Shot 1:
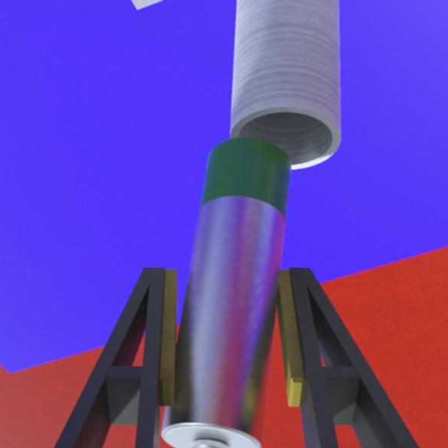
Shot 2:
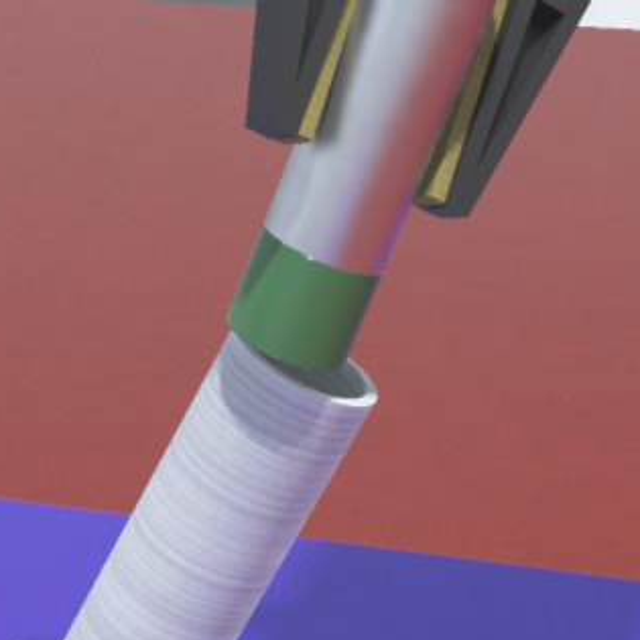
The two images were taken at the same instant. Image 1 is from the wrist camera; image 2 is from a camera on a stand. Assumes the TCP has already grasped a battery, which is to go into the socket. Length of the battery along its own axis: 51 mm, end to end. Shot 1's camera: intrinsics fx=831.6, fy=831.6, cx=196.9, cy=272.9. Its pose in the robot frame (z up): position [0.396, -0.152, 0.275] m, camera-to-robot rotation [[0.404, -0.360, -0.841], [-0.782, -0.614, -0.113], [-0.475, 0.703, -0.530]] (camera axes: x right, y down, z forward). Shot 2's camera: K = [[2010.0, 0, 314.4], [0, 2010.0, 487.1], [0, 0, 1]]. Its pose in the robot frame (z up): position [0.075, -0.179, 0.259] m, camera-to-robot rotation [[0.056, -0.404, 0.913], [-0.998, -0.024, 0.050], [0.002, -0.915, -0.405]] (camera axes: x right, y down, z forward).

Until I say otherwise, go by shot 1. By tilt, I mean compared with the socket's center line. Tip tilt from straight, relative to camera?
5° away from the camera.
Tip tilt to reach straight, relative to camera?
5° toward the camera.
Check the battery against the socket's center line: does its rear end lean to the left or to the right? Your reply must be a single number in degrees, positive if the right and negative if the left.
-4
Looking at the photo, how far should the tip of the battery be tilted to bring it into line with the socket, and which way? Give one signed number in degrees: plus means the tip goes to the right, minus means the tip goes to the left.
-4°
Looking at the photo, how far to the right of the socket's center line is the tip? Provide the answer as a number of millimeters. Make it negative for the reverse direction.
-5.8
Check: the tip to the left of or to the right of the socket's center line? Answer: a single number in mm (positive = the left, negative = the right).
5.8
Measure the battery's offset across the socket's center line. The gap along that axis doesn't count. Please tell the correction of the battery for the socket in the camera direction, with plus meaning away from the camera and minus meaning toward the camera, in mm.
-3.2 mm
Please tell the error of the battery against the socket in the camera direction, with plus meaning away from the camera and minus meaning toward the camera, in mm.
+3.2 mm
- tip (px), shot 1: (249, 162)
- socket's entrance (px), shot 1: (285, 140)
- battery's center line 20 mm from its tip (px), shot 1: (235, 262)
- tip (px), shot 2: (284, 343)
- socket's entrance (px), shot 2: (306, 359)
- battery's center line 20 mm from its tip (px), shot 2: (351, 180)
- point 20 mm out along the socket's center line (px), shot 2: (389, 212)
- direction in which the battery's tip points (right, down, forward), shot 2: [-0.36, 0.86, 0.35]
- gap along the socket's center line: 2.5 mm
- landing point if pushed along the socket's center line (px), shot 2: (274, 361)
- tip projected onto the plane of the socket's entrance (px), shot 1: (250, 150)
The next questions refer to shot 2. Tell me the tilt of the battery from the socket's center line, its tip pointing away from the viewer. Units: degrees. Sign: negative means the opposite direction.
-2
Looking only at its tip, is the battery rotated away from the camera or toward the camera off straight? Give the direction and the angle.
Toward the camera, 2°
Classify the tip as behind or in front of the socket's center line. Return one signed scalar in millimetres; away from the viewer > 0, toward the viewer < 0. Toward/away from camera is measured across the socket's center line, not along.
-5.9
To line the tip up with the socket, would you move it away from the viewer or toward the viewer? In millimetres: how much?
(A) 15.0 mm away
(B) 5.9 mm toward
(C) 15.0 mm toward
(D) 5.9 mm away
D
